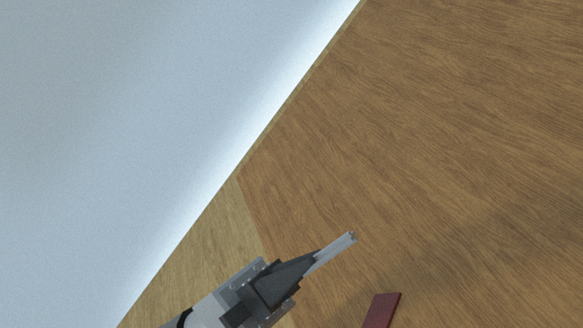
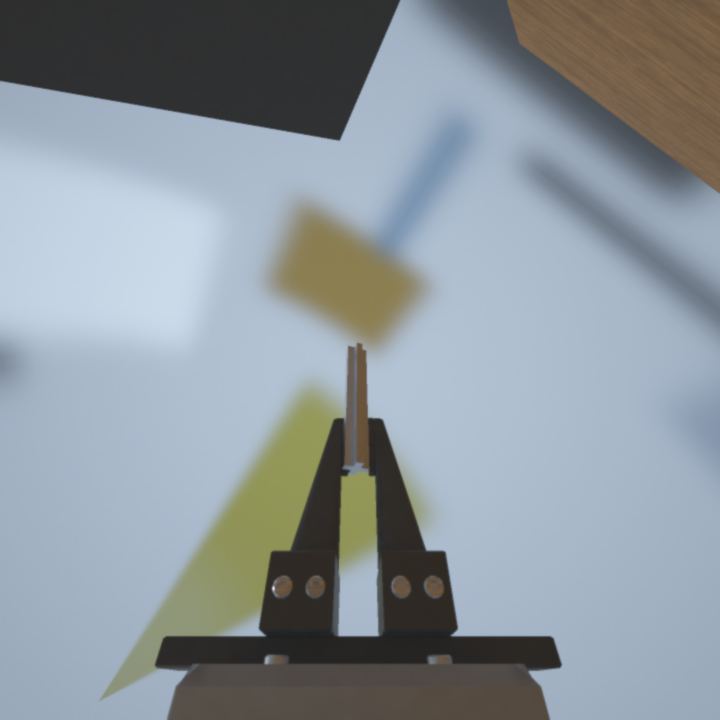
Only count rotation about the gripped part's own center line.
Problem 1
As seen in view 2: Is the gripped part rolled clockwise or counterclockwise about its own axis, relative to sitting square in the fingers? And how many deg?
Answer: 20° clockwise
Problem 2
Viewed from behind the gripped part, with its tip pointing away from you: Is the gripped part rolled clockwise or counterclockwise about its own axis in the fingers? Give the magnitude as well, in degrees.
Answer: 20° clockwise
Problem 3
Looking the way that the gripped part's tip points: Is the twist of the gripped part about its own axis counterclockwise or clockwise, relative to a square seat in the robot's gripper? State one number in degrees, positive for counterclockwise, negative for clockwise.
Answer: -20
